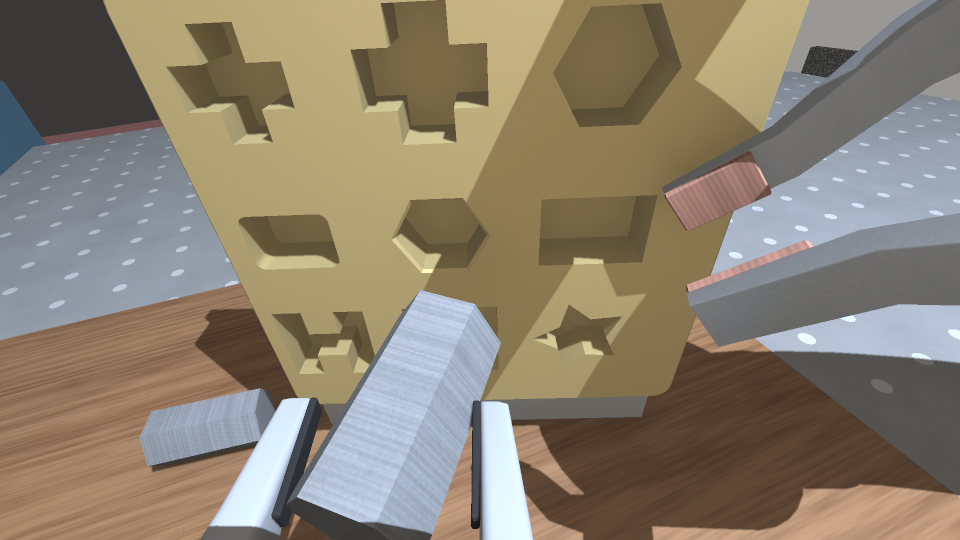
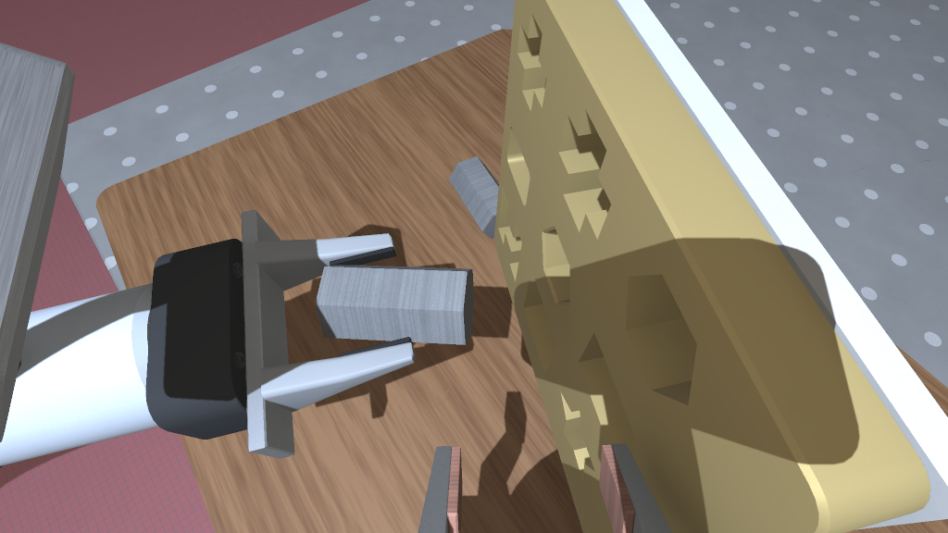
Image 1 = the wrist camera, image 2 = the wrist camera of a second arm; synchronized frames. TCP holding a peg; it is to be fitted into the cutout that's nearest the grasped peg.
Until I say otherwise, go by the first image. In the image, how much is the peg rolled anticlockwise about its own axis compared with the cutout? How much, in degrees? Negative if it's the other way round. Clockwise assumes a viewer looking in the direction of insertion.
-5

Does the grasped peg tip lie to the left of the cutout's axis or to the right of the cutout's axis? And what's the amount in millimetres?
5.7 mm right

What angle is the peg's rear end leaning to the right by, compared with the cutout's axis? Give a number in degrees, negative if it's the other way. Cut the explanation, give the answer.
-17

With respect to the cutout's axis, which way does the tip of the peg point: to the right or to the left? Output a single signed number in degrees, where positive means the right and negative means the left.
+17

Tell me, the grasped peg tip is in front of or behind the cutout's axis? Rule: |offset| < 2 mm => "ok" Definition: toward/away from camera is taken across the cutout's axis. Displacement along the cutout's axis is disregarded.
Behind

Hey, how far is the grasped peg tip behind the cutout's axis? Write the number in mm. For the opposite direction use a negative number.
+8.3

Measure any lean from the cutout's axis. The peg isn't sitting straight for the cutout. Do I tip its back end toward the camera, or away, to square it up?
Toward

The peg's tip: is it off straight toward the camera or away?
Toward, by 9°.
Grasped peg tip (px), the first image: (449,328)
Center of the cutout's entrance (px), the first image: (440,237)
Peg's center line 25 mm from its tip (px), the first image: (411,407)
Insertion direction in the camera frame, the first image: [0.00, -0.60, 0.80]
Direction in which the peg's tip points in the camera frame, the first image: [0.31, -0.66, 0.69]
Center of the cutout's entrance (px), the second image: (555,266)
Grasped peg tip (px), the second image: (469,305)
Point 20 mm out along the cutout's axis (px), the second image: (502,276)
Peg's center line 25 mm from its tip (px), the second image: (403,302)
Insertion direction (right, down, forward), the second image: [0.97, -0.18, 0.13]
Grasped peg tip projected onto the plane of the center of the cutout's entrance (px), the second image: (554,288)
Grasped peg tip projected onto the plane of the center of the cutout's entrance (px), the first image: (455,260)
